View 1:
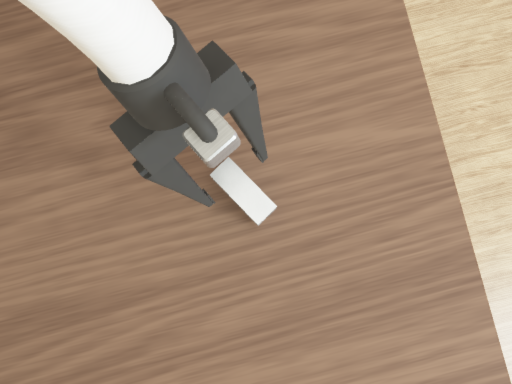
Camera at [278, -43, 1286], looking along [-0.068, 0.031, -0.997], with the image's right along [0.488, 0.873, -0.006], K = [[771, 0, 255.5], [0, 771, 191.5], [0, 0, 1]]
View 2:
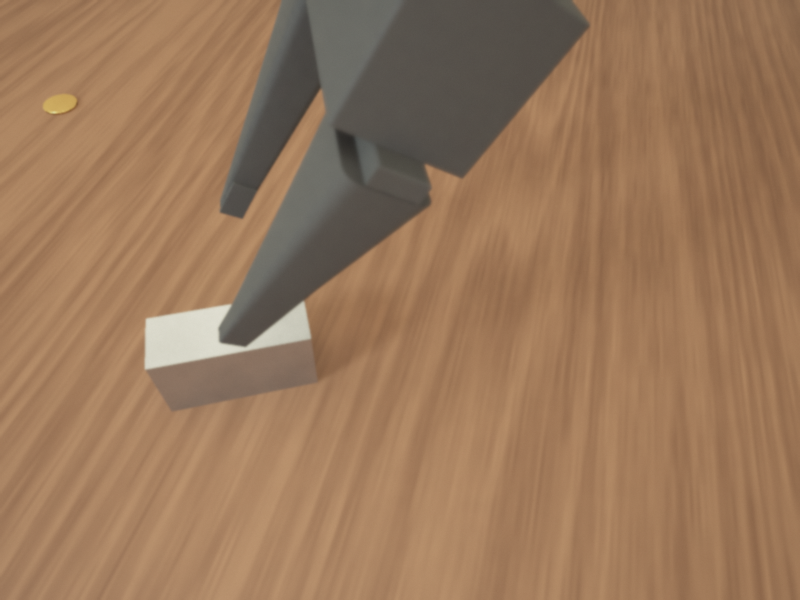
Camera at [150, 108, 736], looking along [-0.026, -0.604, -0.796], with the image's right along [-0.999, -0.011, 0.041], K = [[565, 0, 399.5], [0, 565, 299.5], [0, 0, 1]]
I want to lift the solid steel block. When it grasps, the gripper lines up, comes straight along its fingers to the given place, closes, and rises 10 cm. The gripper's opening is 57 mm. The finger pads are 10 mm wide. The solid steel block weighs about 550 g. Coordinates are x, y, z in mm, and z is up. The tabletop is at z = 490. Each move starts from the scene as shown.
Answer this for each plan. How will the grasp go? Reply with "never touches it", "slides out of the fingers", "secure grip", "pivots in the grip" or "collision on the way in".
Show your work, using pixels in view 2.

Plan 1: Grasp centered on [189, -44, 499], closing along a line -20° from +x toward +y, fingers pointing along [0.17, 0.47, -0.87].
Open fingertips: [255, 323] and [358, 360]
Their height above the table: 9 mm
Way in: clear.
The fingers overlap it by 21 mm from their tips.
They meet a corner or a slope.
That's too steep for friction to hold.
Answer: slides out of the fingers

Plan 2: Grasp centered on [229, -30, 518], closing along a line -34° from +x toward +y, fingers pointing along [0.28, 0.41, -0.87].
Open fingertips: [166, 312] and [256, 375]
Their height above the table: 28 mm
Way in: a finger hits the solid steel block at [273, 345].
Answer: collision on the way in

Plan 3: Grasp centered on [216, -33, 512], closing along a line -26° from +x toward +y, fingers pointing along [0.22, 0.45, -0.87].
Open fingertips: [191, 320] and [293, 369]
Their height above the table: 22 mm
Way in: a finger hits the solid steel block at [307, 326].
Answer: collision on the way in

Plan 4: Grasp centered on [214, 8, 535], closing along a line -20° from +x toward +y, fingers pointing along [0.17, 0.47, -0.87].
Open fingertips: [155, 377] and [283, 427]
Their height above the table: 45 mm
Way in: clear.
Between the pads: nothing. They close 7 mm to the side of it.
Answer: never touches it

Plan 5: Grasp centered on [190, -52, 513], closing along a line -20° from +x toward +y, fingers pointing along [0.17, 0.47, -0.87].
Open fingertips: [251, 293] and [357, 329]
Their height above the table: 23 mm
Way in: clear.
The fingers overlap it by 7 mm from their tips.
They meet a corner or a slope.
That's too steep for friction to hold.
Answer: slides out of the fingers
